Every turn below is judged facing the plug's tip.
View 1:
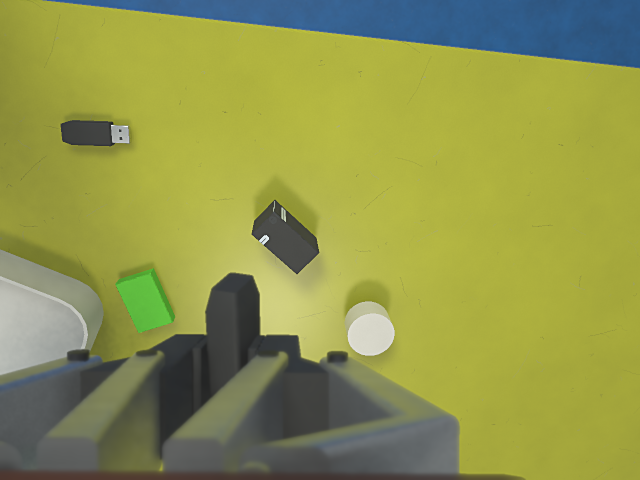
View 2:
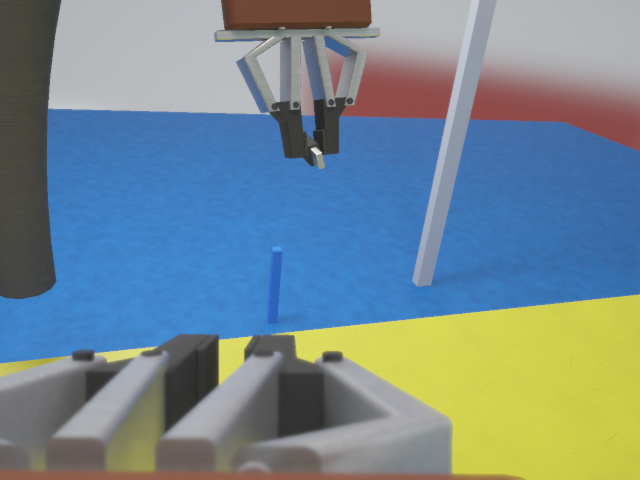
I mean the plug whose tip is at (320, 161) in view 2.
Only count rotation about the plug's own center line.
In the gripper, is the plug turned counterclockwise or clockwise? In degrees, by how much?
Counterclockwise, 15.2 degrees
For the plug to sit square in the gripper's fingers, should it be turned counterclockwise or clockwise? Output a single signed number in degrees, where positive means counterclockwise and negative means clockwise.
-15.2
